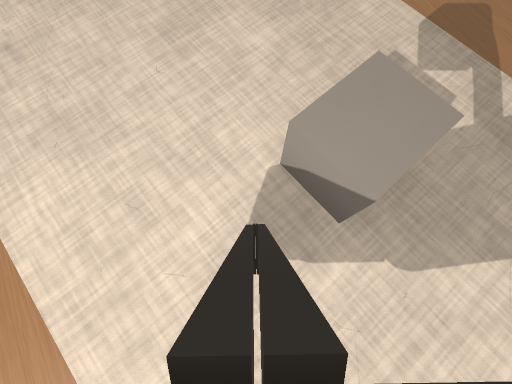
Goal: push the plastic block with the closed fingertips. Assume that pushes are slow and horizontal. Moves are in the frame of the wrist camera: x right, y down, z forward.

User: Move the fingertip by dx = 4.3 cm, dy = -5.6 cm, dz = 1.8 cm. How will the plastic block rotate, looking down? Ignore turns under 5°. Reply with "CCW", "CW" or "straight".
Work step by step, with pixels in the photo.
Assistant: The push goes from (255, 236) to (317, 152).
In the photo, it goes mostly up.
The center of mass is at (357, 143). Projected to the push's height, it's at (346, 157).
The push's line passes left of the center of mass.
Pushing up, left of the center of mass, turns it clockwise.
Answer: CW
